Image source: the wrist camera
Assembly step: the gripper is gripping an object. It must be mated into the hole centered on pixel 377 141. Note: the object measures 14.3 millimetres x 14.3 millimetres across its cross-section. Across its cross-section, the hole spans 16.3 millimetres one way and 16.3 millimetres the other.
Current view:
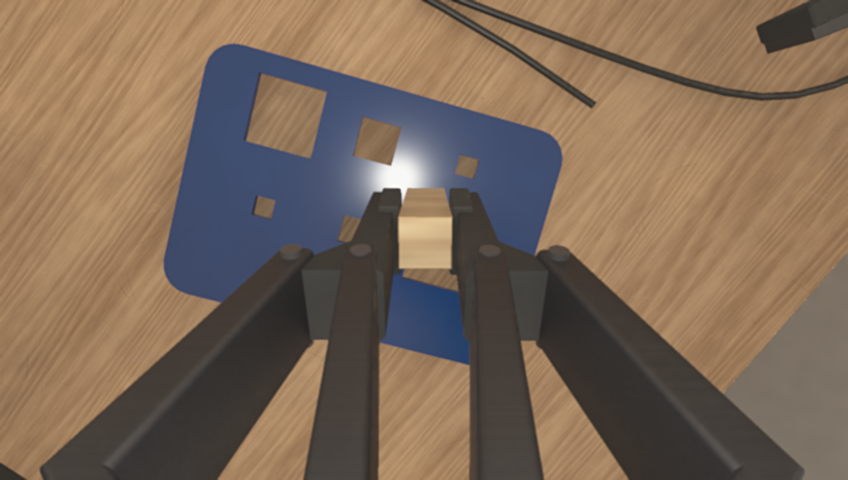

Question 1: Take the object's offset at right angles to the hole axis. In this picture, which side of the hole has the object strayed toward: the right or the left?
It has strayed toward the right.

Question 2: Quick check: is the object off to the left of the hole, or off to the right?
It's off to the right.

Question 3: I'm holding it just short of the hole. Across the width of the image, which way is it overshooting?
To the right.

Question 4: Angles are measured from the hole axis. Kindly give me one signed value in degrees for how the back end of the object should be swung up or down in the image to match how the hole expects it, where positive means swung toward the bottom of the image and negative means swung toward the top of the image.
-6°

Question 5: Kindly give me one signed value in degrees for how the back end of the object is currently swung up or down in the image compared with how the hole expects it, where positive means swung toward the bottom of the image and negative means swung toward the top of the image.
+6°

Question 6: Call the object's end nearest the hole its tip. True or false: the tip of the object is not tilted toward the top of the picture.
False

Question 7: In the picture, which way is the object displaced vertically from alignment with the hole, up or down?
Down

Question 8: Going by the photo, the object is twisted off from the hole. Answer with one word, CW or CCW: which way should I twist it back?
CW

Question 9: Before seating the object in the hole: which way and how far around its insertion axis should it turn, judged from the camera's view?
clockwise 15°
